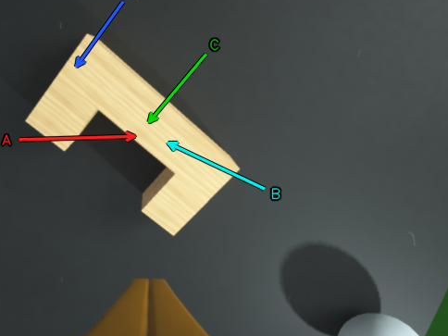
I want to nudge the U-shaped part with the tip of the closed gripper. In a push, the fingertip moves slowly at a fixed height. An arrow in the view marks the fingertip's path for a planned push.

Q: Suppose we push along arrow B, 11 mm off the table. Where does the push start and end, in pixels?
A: From (264, 188) to (168, 143)

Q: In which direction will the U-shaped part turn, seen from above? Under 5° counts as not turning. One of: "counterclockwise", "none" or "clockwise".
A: none
